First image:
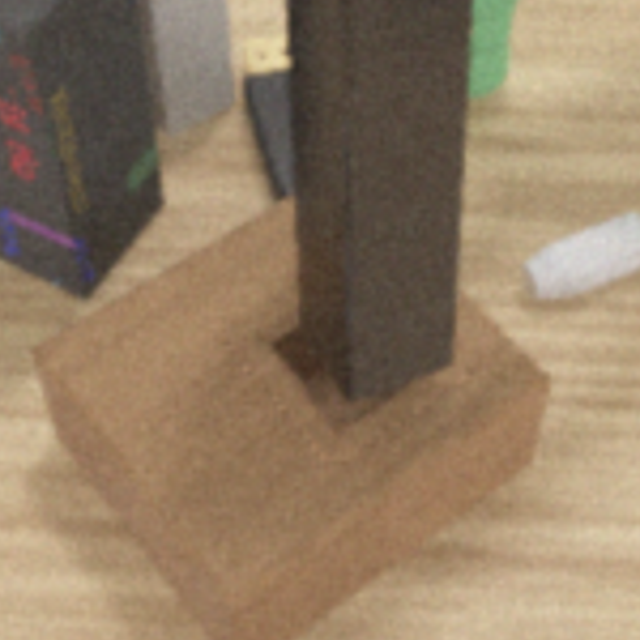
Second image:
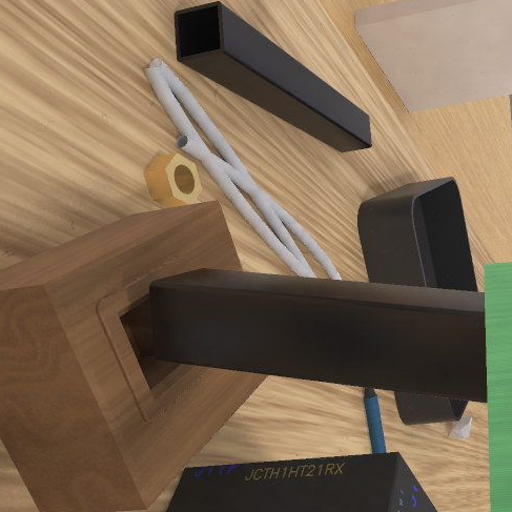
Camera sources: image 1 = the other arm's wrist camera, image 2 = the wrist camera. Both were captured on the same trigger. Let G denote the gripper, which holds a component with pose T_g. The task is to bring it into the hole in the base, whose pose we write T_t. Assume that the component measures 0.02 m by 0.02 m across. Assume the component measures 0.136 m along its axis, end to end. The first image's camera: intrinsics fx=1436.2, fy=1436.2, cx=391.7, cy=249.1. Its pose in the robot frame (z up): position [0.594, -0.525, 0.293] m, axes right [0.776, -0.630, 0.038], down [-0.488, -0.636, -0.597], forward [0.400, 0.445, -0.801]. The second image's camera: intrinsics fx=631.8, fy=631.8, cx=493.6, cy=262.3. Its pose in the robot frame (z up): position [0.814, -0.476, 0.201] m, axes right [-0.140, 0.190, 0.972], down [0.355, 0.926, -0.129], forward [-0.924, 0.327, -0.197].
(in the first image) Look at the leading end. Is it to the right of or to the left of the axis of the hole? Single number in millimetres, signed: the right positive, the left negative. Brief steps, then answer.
Leading end at (375, 346), hole at (350, 347)
Gap along the axis ≈ 7.0 mm
Pushed straight in, it lands at (374, 368)
Its miss has a component of 24.8 px to the right
Scale that way ≈ 5.8 px/mm
Offset = 24.8 / 5.8 = 4.3 mm
Answer: 4.3
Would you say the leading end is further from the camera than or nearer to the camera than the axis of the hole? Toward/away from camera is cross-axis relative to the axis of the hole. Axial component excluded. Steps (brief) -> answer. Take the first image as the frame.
The first image: leading end at (375, 346), hole at (350, 347)
The second image: leading end at (181, 312), hole at (167, 334)
Let g be the gap along the axis, d the offset away from the first image's camera, and s the offset to the right in the first image
s ≈ 4.3 mm
In the first image it looks 0.3 mm out along the axis: 0.54 g + 0.84 d - 0.01 s = 0.3
In the second image it looks 3.7 mm out along the axis: 0.78 g - 0.19 d - 0.6 s = 3.7
Solving: g = 7.0 mm, d = -4.1 mm
Answer: nearer
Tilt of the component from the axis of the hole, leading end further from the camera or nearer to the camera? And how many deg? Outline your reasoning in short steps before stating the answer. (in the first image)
If it were straight, the component would be seen about 33° from end-on
It's seen about 45° from end-on
Its back end leans 45 - 33 = 12° further from the camera, so its leading end points nearer to the camera
Answer: nearer, 12 deg
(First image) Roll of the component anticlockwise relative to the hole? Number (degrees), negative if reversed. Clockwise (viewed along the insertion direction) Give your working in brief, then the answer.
Across its leading end, its midline runs from (322, 365) to (428, 326)
Matched to the hole, that would run from (328, 373) to (421, 319)
So it's rolled about 11° clockwise
Answer: -11
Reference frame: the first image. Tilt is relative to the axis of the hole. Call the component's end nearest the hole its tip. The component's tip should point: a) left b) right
a
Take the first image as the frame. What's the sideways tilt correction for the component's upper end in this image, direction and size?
Right, 2°
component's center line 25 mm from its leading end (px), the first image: (376, 233)
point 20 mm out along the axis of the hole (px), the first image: (352, 280)
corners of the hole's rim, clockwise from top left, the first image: (268, 338), (360, 279), (433, 356), (340, 419)
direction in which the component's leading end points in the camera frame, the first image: [-0.01, 0.75, 0.66]
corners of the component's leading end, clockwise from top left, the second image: (148, 281), (206, 267), (209, 339), (154, 362)
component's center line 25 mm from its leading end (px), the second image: (268, 321)
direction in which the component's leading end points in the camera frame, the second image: [-0.97, -0.07, 0.24]
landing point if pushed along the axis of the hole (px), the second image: (157, 315)
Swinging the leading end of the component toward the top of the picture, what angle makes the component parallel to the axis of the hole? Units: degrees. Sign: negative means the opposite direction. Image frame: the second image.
-12
